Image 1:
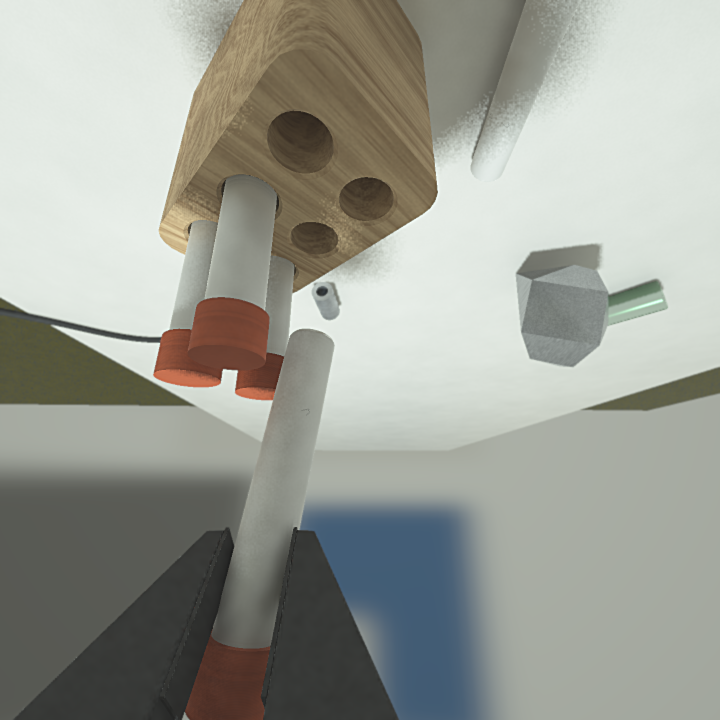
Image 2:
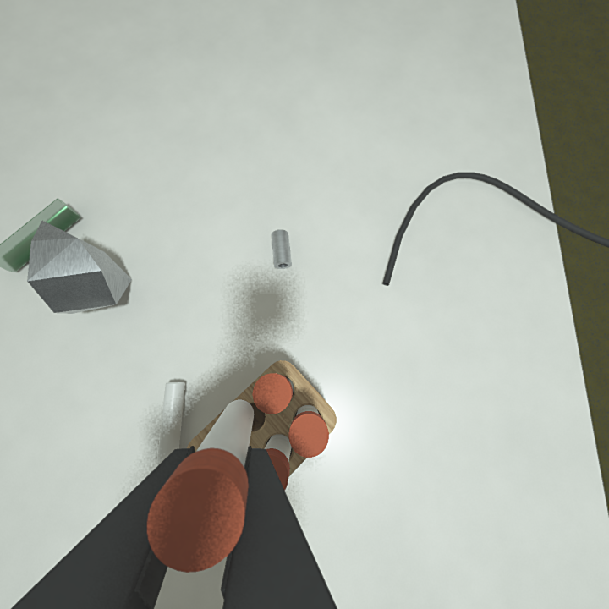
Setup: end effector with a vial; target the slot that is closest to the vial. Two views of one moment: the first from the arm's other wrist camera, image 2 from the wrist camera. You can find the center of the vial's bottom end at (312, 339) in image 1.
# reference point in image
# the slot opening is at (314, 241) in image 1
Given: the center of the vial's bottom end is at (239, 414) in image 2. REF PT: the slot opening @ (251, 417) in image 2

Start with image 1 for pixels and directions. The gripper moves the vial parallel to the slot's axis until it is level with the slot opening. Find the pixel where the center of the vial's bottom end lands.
(317, 252)
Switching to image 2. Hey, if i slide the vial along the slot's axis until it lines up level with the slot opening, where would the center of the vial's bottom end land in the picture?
(251, 407)
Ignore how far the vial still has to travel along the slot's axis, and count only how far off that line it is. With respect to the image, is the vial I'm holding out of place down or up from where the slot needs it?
up
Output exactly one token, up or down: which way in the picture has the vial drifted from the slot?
up
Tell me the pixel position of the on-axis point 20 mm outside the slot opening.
(244, 423)
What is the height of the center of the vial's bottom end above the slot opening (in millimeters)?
30.7 mm
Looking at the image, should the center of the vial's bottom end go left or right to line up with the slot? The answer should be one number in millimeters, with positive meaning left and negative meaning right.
-0.3
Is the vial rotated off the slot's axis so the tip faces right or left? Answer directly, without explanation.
left
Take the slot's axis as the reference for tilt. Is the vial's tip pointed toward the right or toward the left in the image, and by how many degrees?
Toward the left, 8°
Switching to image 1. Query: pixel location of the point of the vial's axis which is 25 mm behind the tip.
(294, 422)
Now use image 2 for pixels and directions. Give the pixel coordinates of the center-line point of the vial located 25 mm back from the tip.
(232, 430)
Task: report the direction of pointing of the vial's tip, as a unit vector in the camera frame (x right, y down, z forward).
[-0.14, 0.16, 0.98]
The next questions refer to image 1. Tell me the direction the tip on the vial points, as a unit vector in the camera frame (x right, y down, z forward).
[0.14, -0.89, 0.43]
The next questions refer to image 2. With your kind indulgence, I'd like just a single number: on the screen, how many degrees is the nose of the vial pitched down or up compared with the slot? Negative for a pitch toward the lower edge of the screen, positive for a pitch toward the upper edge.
+5°
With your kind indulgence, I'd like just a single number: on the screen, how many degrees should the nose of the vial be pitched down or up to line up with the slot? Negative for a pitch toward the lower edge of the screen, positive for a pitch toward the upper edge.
-5°
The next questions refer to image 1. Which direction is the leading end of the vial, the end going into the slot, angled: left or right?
right
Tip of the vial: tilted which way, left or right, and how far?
9° to the right
